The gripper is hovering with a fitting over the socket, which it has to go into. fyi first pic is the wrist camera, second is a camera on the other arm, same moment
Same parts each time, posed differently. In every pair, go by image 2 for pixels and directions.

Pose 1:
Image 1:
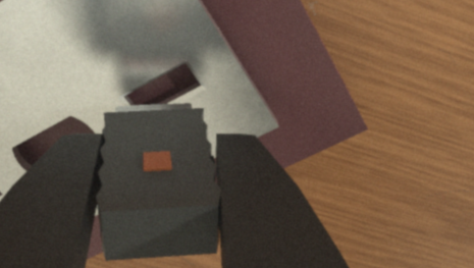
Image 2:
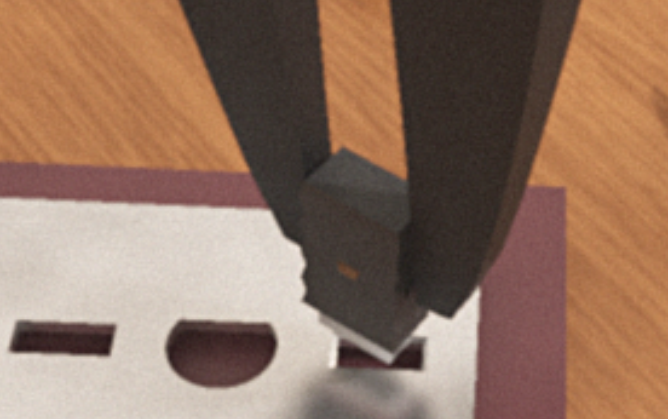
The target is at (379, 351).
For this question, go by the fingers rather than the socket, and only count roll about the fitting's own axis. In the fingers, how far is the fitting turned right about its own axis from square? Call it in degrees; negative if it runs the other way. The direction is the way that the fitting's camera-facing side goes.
0
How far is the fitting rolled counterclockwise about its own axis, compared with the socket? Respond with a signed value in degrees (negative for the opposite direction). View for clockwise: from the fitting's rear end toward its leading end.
-31
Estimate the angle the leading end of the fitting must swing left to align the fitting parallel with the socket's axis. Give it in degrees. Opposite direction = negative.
-4
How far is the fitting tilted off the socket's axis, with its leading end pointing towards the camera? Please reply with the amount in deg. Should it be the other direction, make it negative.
0
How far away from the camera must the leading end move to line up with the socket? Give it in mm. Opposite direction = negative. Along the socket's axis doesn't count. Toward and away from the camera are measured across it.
0.6
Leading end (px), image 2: (363, 333)

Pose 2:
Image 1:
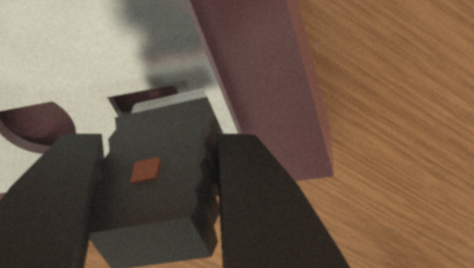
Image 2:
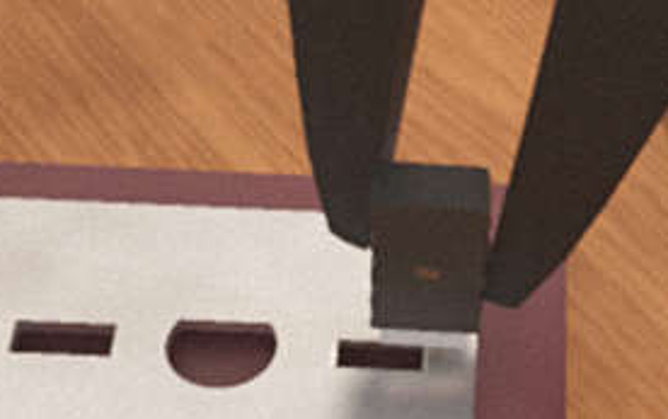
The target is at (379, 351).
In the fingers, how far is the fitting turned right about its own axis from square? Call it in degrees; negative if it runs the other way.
20
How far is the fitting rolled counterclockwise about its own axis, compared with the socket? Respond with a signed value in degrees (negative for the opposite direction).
1
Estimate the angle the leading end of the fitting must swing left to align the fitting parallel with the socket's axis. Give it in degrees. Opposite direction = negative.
-3
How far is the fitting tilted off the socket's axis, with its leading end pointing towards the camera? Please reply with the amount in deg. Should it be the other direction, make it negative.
2
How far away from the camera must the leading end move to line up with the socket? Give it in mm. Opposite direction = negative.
-0.8
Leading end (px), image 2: (424, 333)

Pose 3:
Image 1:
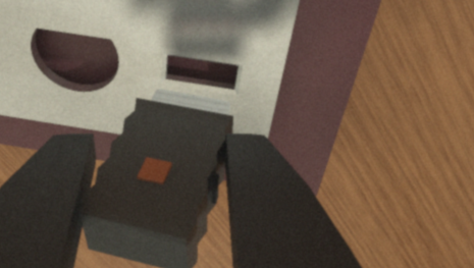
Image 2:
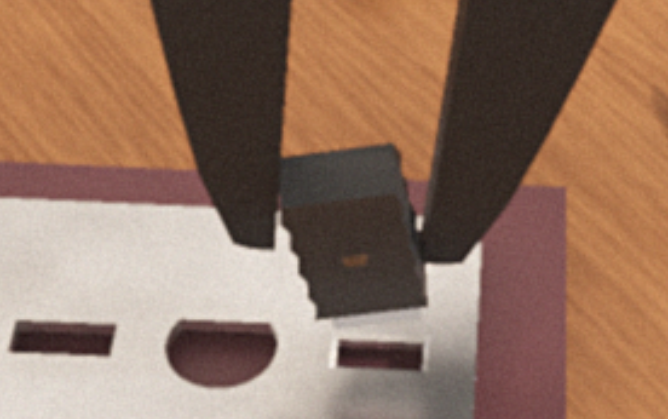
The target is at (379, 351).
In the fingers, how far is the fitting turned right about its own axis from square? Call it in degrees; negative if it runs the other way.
1
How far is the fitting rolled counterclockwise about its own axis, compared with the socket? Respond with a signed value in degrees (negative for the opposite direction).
5
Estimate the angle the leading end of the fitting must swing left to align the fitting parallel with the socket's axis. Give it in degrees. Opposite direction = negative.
9
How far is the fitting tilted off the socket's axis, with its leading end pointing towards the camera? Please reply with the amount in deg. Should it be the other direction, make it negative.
-4
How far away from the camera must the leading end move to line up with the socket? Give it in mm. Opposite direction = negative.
0.0
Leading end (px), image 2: (377, 310)

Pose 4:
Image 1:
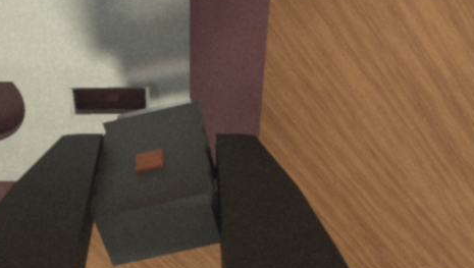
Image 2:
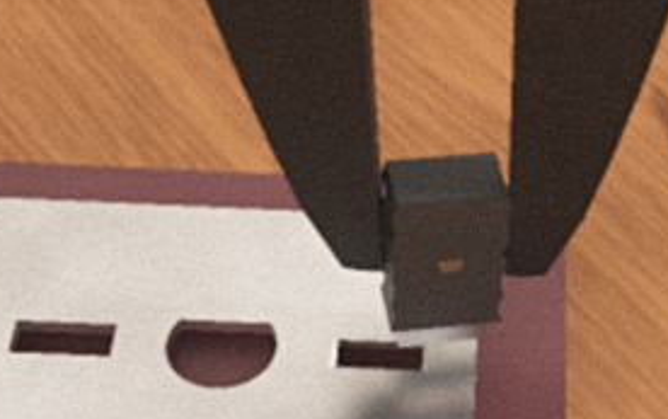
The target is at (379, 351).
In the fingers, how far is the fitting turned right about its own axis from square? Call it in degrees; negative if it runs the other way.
13
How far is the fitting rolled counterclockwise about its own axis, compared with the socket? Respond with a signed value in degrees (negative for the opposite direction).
13
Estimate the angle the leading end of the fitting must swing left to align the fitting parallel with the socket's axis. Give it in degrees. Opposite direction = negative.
-2
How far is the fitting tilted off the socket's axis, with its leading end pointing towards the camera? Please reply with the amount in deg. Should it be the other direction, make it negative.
3
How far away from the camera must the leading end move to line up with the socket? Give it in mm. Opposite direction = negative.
0.7
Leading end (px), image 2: (438, 330)

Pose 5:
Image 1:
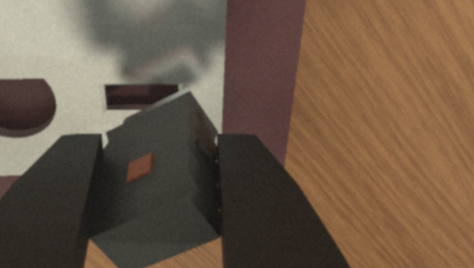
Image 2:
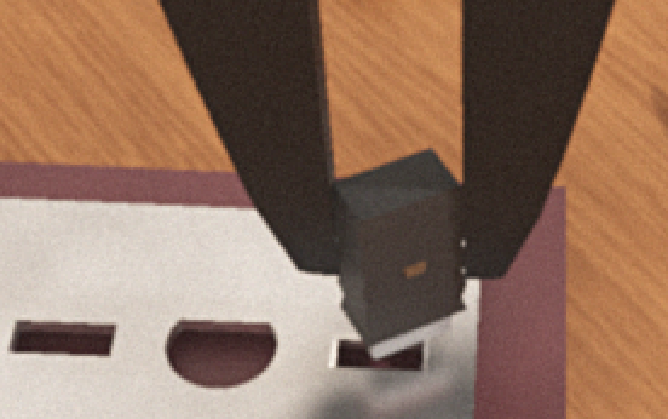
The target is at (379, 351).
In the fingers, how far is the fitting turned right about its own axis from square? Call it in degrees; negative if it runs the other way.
30
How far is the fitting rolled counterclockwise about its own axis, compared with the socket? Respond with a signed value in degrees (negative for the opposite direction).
30
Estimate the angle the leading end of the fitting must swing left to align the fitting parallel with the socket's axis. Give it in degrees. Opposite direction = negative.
1
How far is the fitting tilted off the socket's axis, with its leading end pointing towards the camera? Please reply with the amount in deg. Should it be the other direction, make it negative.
2
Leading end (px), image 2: (404, 333)
